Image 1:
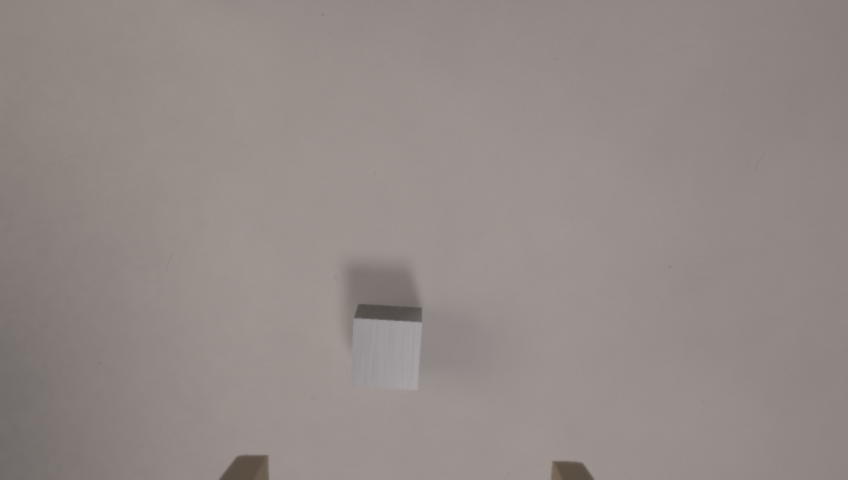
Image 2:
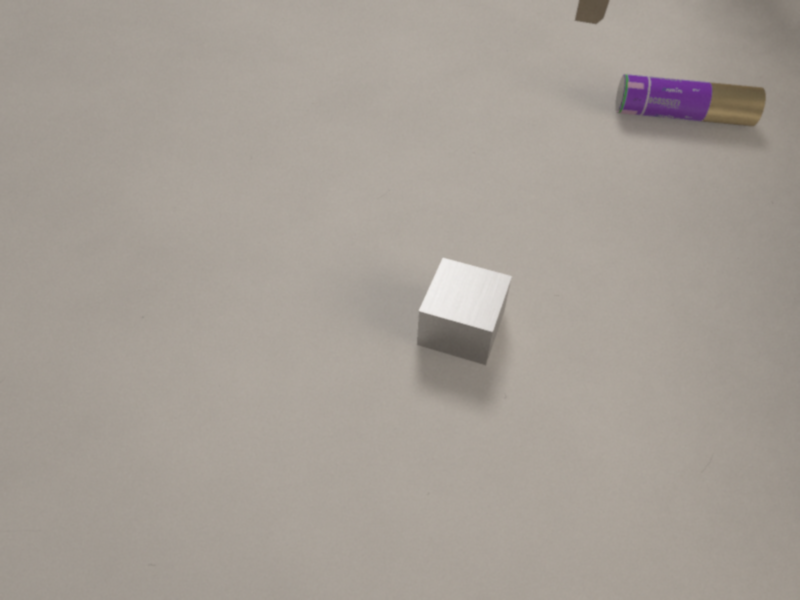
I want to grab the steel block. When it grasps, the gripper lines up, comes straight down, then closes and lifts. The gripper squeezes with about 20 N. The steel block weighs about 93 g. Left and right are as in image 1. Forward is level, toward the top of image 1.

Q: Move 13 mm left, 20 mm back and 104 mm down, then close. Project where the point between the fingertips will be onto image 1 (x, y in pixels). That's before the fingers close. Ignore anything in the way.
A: (380, 361)

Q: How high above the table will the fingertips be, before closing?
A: 21 mm

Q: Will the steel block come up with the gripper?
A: No

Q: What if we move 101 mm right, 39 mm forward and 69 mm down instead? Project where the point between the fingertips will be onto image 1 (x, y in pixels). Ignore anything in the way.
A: (764, 213)

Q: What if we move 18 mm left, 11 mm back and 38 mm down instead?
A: (342, 427)
